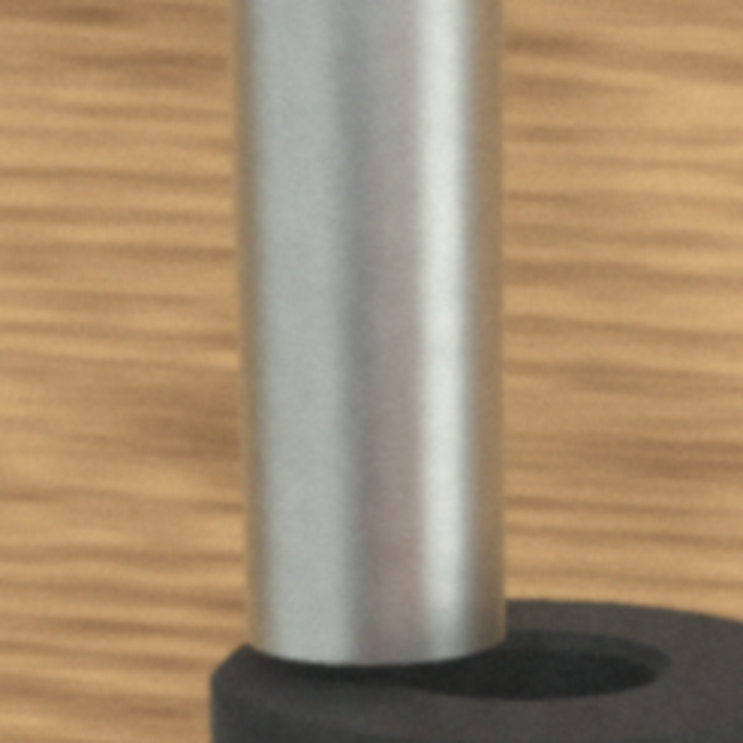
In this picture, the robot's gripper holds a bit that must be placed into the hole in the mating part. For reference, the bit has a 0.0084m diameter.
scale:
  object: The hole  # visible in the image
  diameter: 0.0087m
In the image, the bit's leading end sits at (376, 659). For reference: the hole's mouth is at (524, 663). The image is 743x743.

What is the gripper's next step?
Shift the bit 5 mm right. Then push it straight in.
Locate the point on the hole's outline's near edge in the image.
(528, 696)
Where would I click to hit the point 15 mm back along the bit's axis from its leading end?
(368, 190)
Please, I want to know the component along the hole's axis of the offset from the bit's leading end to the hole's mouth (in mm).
0 mm
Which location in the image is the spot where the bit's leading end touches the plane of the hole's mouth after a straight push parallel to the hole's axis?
(376, 665)
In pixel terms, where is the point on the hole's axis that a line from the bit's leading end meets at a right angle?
(524, 658)
